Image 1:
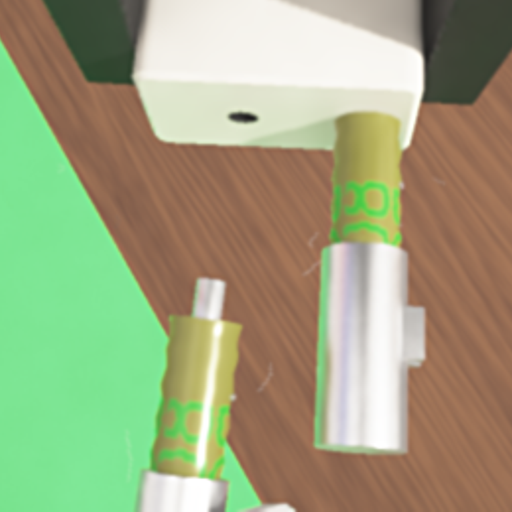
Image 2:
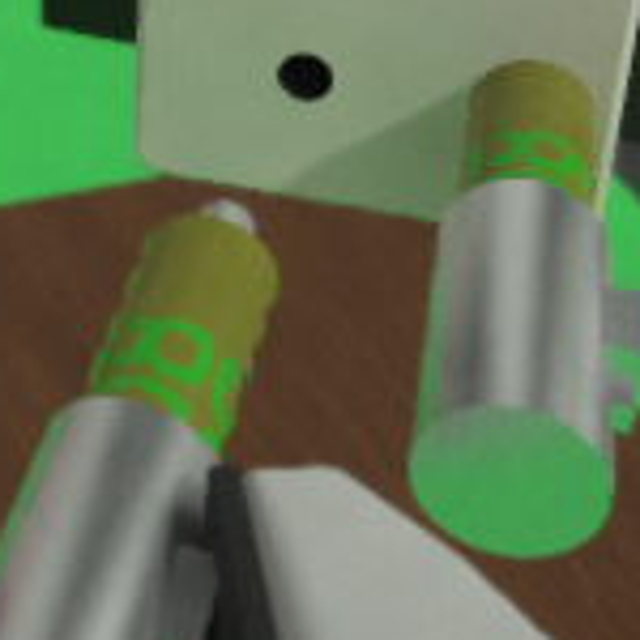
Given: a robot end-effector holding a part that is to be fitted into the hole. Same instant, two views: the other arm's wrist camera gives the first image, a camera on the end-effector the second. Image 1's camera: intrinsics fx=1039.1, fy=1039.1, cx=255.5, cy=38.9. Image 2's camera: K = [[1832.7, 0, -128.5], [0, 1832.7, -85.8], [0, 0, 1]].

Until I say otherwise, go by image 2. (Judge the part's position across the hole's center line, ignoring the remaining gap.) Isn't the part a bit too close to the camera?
Yes
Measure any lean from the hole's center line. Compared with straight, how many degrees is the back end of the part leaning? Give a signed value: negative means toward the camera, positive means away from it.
+6.9°
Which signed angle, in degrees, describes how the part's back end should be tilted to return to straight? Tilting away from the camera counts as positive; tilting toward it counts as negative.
-6.9°
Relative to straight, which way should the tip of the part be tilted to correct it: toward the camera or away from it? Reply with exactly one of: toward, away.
away
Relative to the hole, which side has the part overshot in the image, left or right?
Left
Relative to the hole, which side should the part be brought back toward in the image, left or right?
Right
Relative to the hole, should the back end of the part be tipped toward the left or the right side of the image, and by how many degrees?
Toward the right side, 2.7 degrees
